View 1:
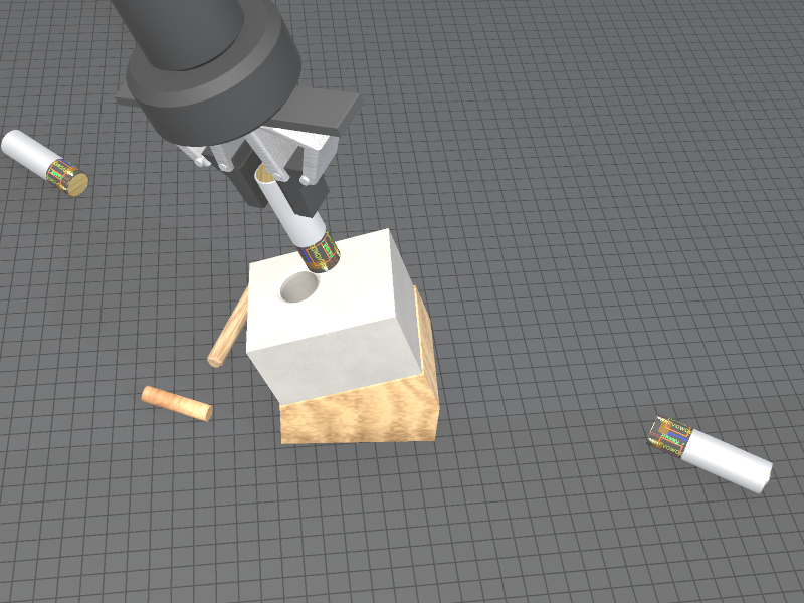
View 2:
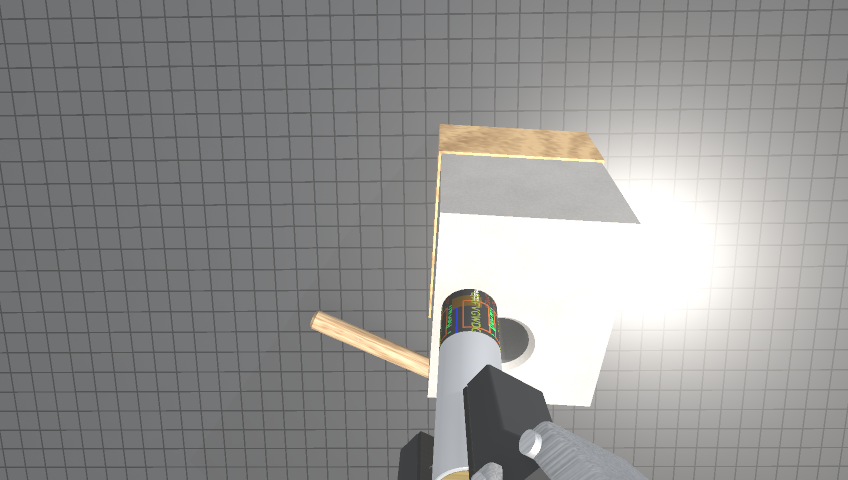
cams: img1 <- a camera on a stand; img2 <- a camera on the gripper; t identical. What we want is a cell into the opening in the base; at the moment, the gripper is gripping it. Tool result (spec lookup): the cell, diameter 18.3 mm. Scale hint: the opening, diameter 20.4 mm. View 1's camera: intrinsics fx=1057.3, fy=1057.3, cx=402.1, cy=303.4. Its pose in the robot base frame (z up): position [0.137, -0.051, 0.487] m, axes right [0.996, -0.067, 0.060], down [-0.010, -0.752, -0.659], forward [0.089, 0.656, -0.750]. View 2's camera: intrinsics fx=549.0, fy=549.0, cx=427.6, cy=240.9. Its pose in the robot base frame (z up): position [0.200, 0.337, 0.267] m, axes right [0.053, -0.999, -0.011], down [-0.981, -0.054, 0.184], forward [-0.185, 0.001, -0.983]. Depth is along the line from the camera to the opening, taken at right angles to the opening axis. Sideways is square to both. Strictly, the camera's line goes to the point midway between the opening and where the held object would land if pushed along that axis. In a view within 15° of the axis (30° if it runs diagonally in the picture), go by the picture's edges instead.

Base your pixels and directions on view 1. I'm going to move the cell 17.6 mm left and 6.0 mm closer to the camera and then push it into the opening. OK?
Not yet. Tilt the cell's rear end 2.1° closer to the camera, pivoting on its tip. Then make that move, and guide it straight in.
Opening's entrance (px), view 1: (297, 284)
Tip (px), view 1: (324, 260)
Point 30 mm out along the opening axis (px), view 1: (275, 245)
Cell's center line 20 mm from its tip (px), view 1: (309, 234)
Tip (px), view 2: (469, 310)
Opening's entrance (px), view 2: (499, 344)
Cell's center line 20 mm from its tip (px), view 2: (469, 353)
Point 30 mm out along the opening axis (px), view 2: (508, 412)
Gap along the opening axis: 0.5 mm
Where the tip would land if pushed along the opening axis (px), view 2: (469, 309)
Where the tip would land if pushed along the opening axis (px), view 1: (324, 261)
